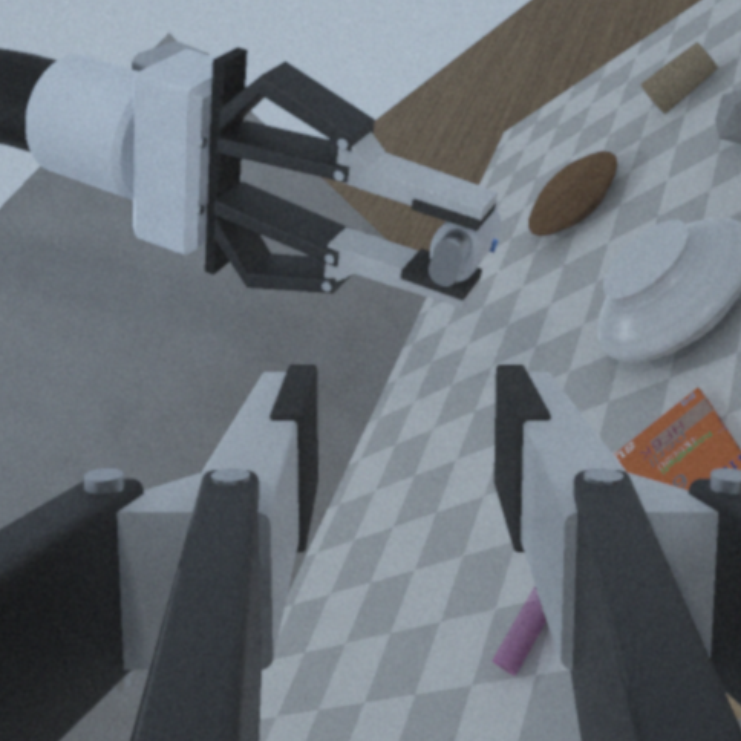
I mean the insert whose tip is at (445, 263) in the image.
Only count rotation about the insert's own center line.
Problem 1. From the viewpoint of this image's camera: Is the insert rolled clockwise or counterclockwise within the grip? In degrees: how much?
clockwise, 5.3°
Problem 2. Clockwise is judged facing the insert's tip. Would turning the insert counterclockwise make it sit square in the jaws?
yes
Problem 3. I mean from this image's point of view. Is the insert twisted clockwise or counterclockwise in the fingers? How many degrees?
clockwise, 5.3°
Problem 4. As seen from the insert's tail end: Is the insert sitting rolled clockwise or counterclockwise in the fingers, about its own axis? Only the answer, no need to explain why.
counterclockwise
